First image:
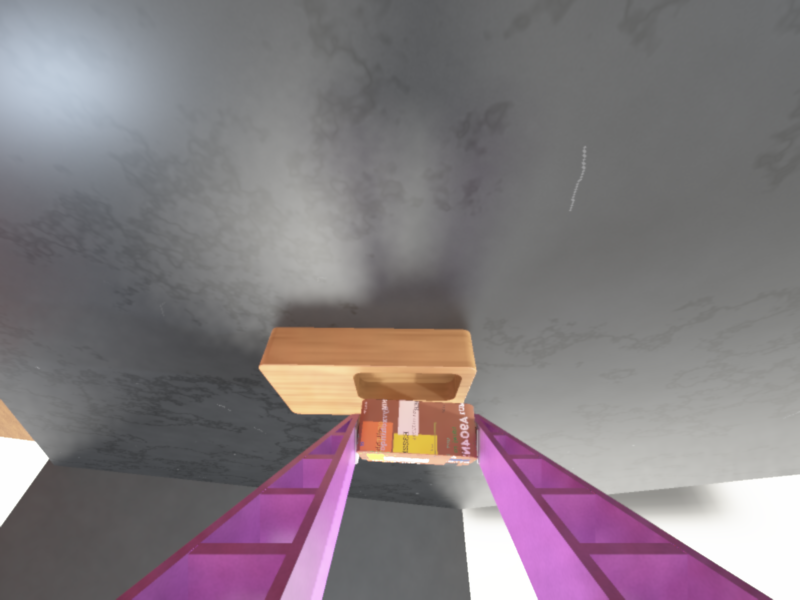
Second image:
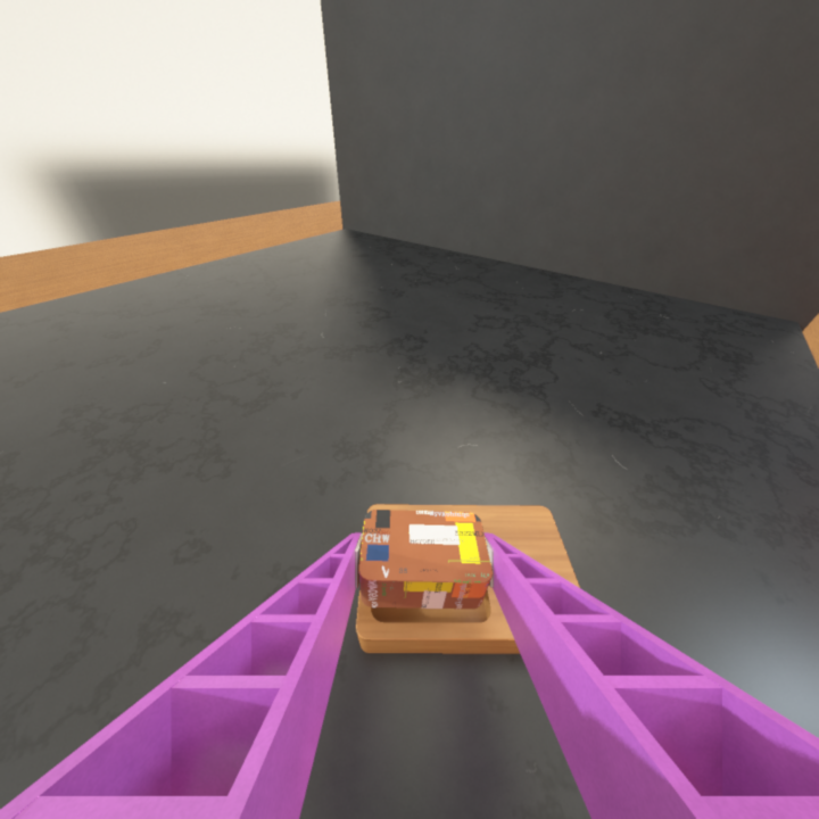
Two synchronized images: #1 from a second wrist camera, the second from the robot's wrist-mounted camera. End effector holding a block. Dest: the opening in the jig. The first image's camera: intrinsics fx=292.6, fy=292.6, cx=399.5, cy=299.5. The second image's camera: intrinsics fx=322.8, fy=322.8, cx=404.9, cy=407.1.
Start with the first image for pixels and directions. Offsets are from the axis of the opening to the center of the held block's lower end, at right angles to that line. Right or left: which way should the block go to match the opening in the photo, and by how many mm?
Left, 5 mm
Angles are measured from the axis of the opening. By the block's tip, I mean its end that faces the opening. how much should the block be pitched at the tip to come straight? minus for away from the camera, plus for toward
-5°
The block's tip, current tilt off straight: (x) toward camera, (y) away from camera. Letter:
x
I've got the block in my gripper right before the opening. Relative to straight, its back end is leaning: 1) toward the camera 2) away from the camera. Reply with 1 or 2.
2
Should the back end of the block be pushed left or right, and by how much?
Right, 2°
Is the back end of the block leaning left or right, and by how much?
Left, 2°
